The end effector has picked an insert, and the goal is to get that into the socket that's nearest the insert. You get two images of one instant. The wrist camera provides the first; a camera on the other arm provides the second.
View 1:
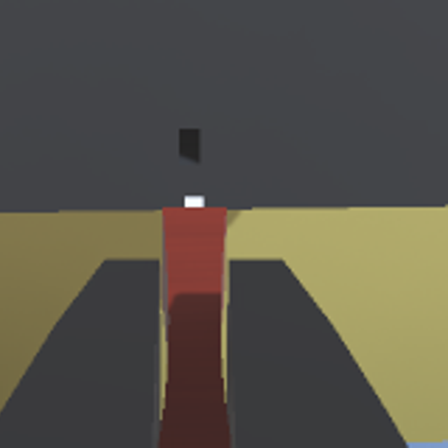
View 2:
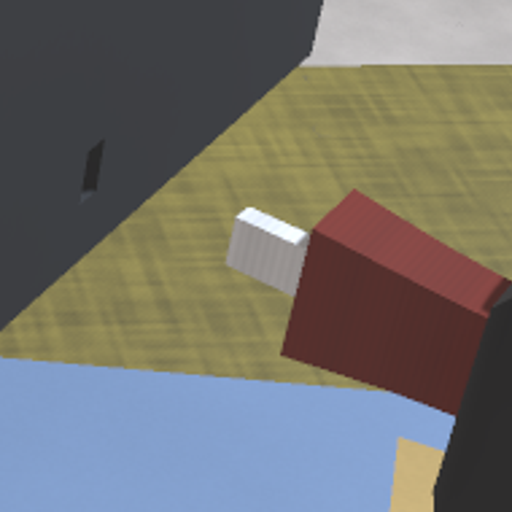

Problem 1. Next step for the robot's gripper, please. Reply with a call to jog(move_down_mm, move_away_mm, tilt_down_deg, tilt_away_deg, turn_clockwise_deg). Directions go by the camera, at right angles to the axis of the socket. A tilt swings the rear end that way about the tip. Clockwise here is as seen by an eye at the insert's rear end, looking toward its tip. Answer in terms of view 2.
jog(0.0, -0.1, -1, 1, -1)
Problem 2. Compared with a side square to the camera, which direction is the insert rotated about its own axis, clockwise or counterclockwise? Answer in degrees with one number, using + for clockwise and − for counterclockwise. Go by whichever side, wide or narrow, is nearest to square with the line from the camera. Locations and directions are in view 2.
-35.7
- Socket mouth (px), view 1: (189, 146)
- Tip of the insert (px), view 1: (193, 213)
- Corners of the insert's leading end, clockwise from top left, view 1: (185, 196), (202, 196), (202, 229), (184, 229)
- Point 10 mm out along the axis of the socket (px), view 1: (192, 207)
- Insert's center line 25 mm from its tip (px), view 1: (194, 399)
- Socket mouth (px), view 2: (92, 171)
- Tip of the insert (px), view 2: (236, 235)
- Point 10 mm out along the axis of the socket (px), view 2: (224, 230)
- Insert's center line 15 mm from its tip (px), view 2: (452, 335)
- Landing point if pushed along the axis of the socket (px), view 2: (93, 171)
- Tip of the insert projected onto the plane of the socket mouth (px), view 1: (190, 146)
